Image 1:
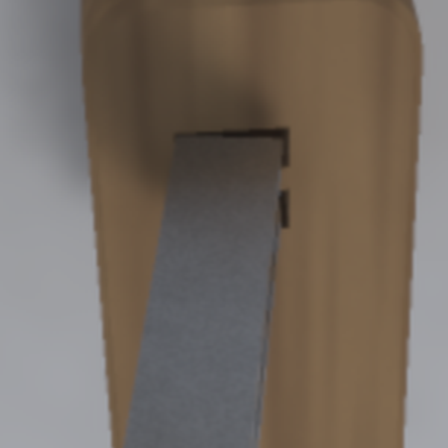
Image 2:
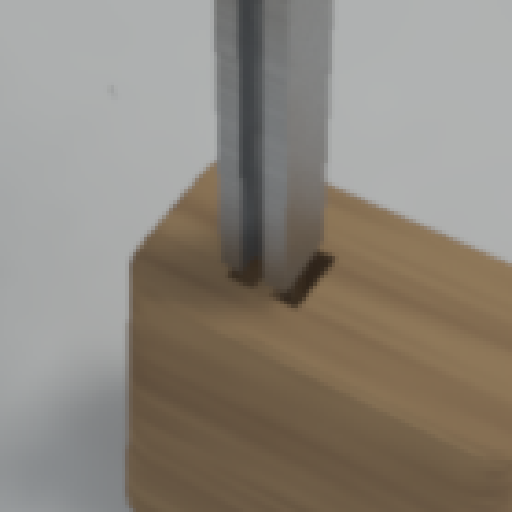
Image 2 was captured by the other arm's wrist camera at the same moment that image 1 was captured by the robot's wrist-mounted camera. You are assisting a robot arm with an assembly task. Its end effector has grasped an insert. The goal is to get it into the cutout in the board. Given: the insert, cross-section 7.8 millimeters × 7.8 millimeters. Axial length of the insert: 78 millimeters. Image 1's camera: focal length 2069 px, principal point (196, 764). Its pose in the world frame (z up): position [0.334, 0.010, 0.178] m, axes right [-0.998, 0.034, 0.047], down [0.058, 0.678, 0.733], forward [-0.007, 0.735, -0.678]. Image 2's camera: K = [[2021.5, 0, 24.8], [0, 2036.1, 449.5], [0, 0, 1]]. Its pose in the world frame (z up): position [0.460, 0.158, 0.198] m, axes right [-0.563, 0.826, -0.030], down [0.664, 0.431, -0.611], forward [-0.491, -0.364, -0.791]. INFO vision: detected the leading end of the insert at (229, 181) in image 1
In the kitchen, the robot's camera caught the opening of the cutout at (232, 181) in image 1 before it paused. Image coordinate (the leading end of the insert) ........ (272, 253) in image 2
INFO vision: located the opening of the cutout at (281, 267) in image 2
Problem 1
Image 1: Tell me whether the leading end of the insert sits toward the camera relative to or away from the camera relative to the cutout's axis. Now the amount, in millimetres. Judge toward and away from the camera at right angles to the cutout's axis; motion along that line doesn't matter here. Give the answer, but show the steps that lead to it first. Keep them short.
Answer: Image 1: tip at (229, 181), cutout at (232, 181)
Image 2: tip at (272, 253), cutout at (281, 267)
Let g be the gap along the axis, d the offset away from image 1's camera, and s the offset to the right in image 1
s ≈ -0.2 mm
In image 1 it looks -0.1 mm out along the axis: 0.53 g + 0.85 d = -0.1
In image 2 it looks 1.3 mm out along the axis: 0.68 g - 0.27 d + 0.68 s = 1.3
Solving: g = 1.7 mm, d = -1.1 mm
Answer: 1.1 mm toward
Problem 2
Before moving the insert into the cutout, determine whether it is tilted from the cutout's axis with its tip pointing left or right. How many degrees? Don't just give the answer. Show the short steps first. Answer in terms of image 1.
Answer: Tip at (229, 181)
20 mm back along its center line: (208, 342)
If it were straight, that would be at (246, 340)
The difference has a component of 38.5 px left
At about 14.73 px/mm, that's 38.5 / 14.73 = 2.6 mm
Its tail end leans asin(2.6 / 20) = 7° that way, so its tip points right
Answer: 7° right
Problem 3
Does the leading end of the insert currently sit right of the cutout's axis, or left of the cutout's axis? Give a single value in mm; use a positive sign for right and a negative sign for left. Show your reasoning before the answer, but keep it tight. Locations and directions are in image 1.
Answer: Tip at (229, 181), cutout at (232, 181)
Gap along the axis ≈ 1.7 mm
Pushed straight in, it lands at (228, 169)
Its miss has a component of 3.2 px left
Scale that way ≈ 13.31 px/mm
Offset = 3.2 / 13.31 = 0.2 mm
Answer: -0.2
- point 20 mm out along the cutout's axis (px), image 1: (250, 339)
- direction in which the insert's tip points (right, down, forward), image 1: [0.08, -0.74, 0.67]
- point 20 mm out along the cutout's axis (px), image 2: (296, 125)
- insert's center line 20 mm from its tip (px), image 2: (273, 128)
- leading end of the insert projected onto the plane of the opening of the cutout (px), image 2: (271, 264)
